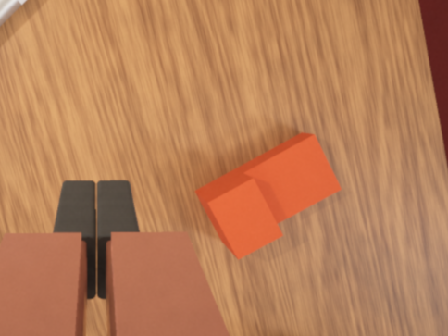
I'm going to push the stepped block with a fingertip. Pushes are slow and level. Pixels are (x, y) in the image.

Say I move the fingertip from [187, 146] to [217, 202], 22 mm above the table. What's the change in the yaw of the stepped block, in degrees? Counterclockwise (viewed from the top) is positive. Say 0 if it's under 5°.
20
